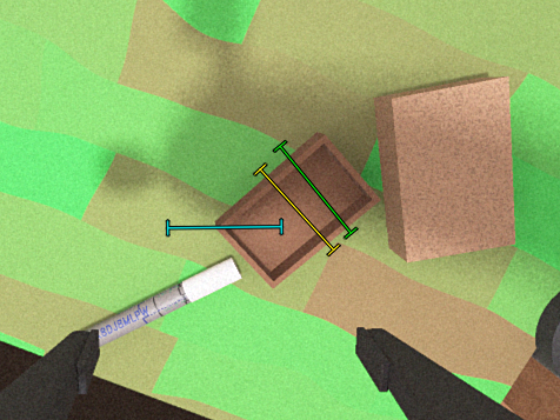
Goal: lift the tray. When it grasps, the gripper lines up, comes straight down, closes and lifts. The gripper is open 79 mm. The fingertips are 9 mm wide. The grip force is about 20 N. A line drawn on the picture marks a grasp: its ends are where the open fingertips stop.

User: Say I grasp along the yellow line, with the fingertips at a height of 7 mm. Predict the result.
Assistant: It's held firmly, and lifts cleanly.
